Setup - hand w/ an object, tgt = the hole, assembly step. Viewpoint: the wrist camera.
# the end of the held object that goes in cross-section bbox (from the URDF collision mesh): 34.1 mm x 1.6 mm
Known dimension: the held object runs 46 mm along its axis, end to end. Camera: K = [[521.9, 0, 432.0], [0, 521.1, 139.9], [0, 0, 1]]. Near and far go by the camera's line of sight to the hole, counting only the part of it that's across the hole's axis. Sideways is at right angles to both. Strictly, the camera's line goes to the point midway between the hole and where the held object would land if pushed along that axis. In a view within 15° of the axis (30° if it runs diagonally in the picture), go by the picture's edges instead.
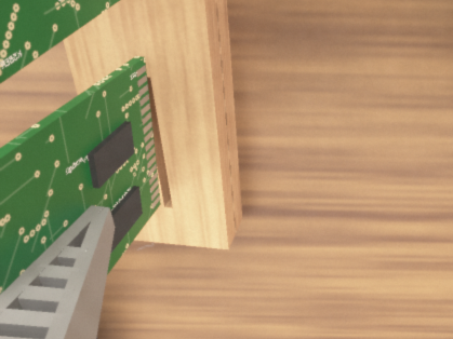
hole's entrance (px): x=158, y=147
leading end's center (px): x=149, y=135
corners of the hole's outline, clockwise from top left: x=140, y=76, x=150, y=77, x=172, y=208, x=164, y=207
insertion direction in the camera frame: [0.00, -0.56, 0.83]
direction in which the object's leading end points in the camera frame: [-0.03, -0.47, 0.88]
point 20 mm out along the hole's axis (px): x=110, y=211
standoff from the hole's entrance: 2 mm
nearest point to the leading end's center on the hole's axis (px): x=153, y=153
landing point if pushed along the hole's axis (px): x=154, y=129
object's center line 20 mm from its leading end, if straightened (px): x=98, y=199

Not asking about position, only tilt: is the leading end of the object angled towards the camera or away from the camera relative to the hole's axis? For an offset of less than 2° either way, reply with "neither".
away

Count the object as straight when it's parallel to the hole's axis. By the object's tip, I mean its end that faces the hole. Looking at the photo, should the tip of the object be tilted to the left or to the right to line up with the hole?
To the left.

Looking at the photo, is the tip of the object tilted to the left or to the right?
To the right.

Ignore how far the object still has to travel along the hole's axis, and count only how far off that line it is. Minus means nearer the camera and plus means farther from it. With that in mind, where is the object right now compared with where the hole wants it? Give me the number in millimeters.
-4 mm

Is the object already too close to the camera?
Yes
